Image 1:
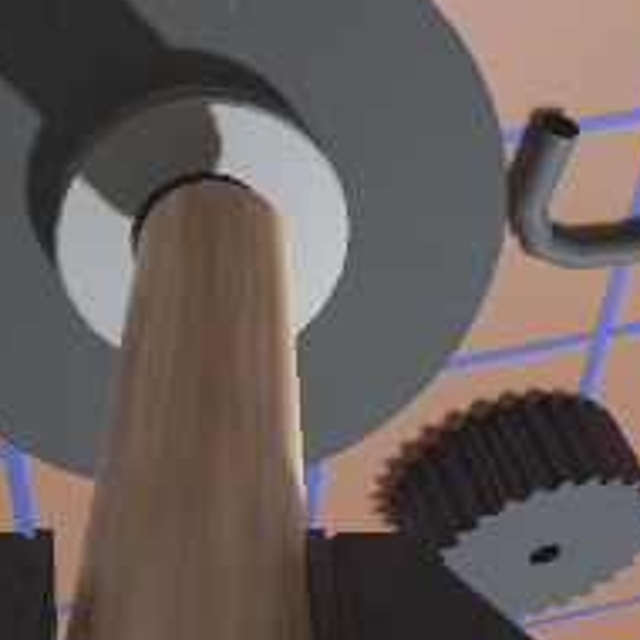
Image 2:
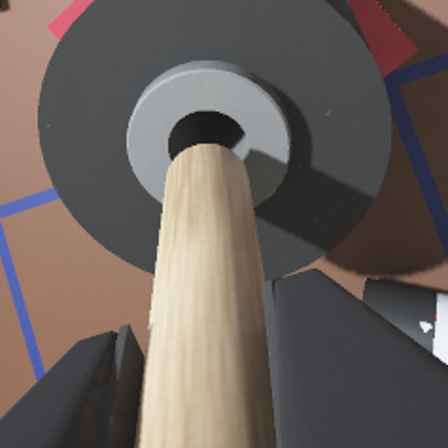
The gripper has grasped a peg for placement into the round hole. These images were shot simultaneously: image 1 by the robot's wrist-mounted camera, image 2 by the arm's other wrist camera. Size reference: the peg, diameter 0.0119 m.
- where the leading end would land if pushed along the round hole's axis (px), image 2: [210, 161]
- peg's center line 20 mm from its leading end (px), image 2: [208, 259]
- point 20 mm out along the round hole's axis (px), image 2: [193, 223]
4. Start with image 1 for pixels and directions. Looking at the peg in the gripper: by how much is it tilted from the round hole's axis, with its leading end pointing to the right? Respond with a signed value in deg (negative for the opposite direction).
7
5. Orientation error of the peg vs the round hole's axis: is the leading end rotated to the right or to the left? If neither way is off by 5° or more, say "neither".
right
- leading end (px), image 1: [214, 248]
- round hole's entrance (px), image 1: [202, 240]
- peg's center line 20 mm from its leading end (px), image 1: [204, 402]
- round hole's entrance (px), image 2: [208, 147]
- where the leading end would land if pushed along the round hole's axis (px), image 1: [207, 215]
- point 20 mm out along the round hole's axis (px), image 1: [226, 368]
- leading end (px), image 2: [207, 182]
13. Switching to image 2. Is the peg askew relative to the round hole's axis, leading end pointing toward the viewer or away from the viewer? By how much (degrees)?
6° away
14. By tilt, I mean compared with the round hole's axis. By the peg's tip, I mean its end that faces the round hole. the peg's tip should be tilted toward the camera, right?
yes
